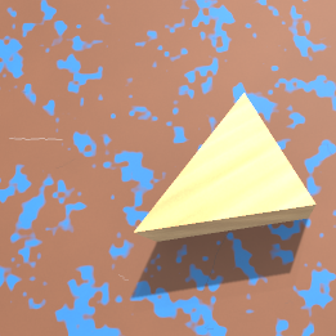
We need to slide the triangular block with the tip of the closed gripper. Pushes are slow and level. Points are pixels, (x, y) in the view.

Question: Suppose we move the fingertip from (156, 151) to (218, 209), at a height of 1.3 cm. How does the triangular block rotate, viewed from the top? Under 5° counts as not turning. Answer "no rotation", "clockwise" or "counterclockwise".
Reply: counterclockwise
